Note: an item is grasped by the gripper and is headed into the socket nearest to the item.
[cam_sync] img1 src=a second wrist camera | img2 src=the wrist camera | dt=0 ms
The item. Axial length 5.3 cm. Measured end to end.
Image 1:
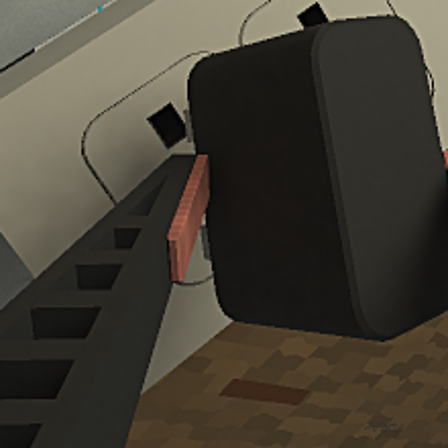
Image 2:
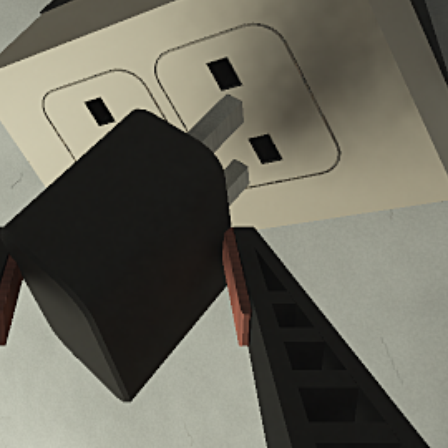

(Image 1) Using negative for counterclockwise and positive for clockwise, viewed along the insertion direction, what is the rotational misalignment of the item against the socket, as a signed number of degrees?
+29°
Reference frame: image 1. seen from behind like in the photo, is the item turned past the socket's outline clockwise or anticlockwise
clockwise
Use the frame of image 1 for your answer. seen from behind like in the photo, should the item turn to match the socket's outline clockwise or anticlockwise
anticlockwise
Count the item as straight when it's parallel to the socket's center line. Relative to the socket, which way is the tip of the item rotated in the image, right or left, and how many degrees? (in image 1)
Left, 23 degrees
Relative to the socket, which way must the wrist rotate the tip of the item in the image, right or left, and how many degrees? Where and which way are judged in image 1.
Right, 23 degrees
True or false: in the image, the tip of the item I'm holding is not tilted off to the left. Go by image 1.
False
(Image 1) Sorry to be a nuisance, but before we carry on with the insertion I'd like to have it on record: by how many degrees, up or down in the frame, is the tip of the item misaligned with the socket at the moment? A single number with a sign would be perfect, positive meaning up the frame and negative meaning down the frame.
-15°
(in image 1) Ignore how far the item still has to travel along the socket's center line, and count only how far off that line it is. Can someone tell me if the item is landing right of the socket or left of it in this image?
It's landing left of it.
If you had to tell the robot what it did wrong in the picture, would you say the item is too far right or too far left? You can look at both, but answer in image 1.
I'd say it's too far left.
